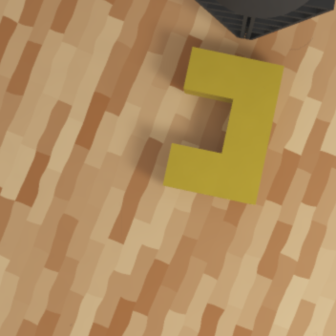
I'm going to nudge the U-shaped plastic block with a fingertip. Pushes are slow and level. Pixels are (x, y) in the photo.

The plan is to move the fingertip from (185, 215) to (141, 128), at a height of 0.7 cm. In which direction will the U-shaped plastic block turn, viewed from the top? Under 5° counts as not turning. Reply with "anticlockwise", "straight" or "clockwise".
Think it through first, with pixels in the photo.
In the photo, it goes mostly up.
The center of mass is at (229, 128).
The push's line passes left of the center of mass.
Pushing up, left of the center of mass, turns it clockwise.
Answer: clockwise
